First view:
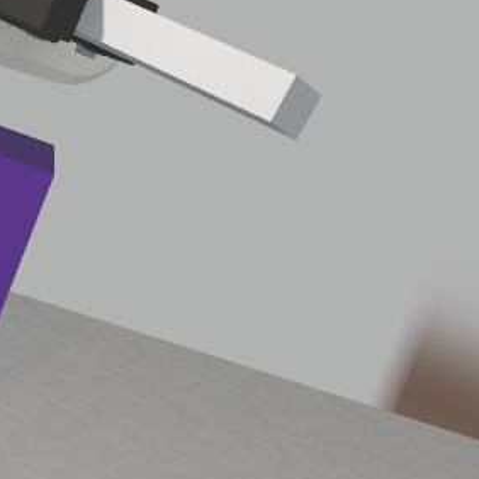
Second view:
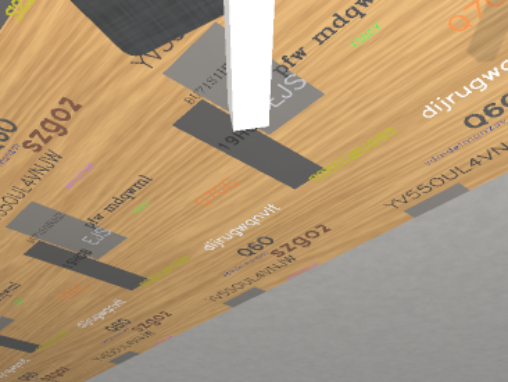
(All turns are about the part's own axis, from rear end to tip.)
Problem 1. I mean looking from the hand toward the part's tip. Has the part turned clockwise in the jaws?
no
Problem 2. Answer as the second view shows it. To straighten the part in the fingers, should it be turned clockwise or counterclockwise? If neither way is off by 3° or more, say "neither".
clockwise
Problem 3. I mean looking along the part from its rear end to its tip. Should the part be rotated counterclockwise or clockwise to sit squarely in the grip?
clockwise
